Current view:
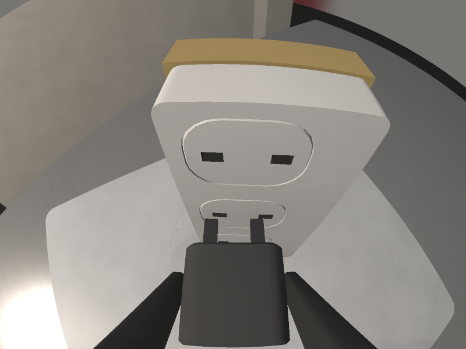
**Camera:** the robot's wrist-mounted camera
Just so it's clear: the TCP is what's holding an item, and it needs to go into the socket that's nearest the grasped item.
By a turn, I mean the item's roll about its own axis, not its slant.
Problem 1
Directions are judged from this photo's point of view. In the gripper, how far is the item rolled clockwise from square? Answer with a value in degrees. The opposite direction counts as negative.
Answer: 0
